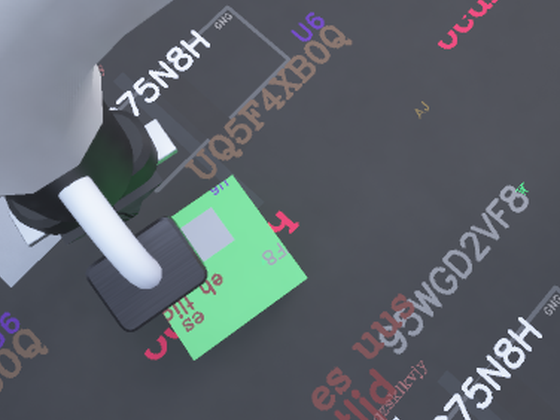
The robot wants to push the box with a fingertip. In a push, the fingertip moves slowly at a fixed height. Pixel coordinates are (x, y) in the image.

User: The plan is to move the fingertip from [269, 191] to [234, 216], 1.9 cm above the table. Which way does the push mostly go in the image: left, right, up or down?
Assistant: left

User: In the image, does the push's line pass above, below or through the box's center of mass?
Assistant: Above it

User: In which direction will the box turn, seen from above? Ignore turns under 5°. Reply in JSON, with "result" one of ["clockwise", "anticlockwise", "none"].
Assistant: {"result": "anticlockwise"}
